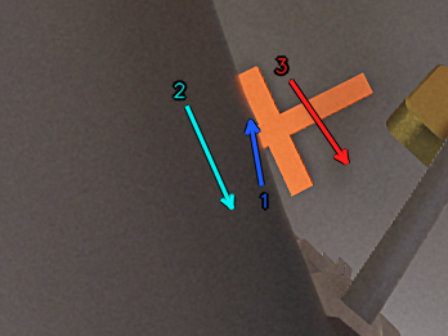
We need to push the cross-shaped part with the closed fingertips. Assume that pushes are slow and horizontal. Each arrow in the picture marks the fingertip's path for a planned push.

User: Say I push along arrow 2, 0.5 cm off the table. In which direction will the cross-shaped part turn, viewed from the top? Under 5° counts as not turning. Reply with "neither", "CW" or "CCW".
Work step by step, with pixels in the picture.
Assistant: The push goes from (187, 107) to (231, 207).
In the picture, it goes mostly down.
The center of mass is at (275, 129).
The push's line passes left of the center of mass.
Pushing down, left of the center of mass, turns it counterclockwise.
Answer: CCW
